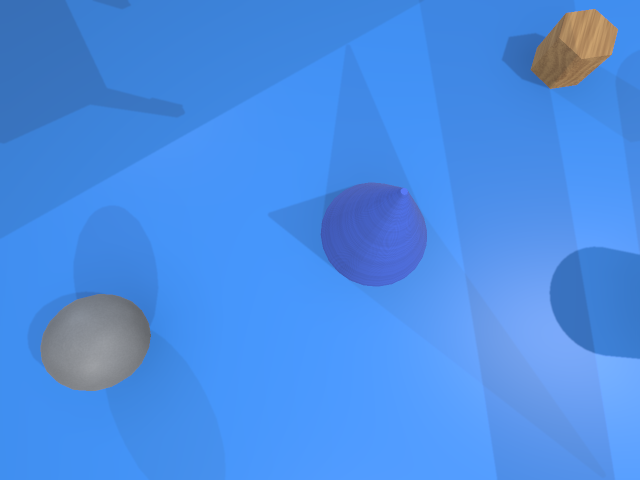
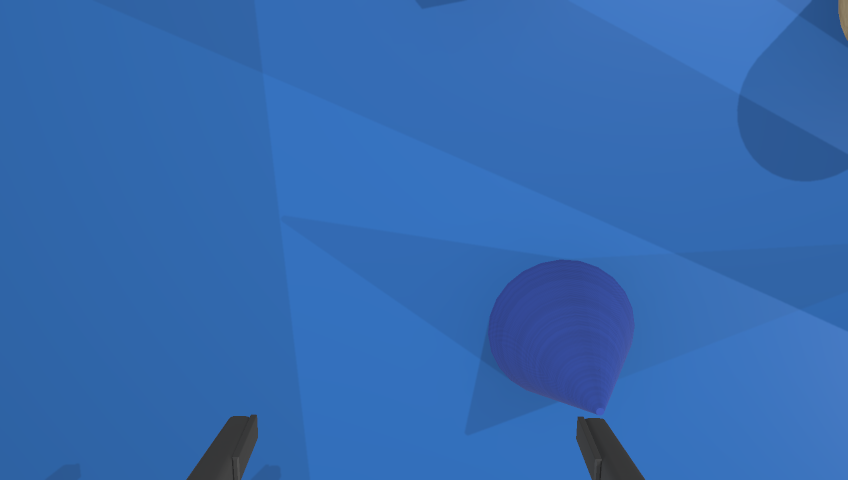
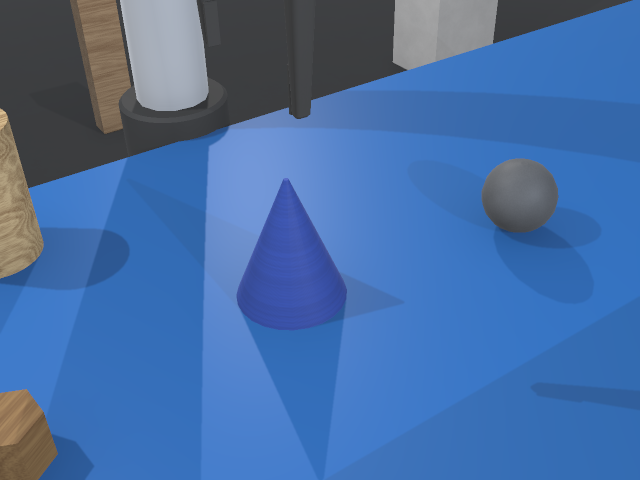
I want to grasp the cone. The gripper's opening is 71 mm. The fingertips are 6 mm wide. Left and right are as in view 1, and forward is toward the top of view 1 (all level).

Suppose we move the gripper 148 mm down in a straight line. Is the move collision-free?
Yes
